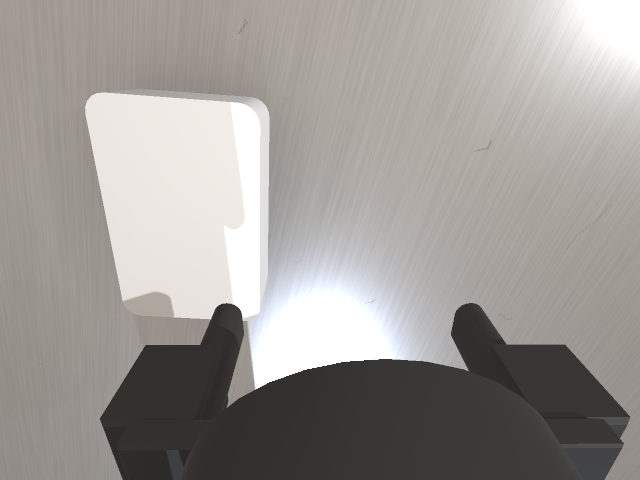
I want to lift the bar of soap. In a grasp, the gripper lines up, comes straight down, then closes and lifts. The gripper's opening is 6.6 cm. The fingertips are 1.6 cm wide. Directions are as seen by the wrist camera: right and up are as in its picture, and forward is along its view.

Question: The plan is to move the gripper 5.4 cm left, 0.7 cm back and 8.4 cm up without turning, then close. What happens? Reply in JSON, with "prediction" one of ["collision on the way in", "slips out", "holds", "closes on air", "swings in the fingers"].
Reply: {"prediction": "closes on air"}

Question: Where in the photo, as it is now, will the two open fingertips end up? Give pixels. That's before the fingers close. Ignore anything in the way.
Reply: [58, 42] and [279, 44]

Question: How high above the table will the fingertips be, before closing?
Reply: 1.4 cm

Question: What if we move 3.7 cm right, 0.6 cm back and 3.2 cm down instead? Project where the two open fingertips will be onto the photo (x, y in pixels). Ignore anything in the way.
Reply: [363, 430] and [581, 429]

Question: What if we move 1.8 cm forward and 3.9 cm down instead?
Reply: [254, 414] and [433, 414]

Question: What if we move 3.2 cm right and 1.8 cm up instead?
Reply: [345, 262] and [551, 262]
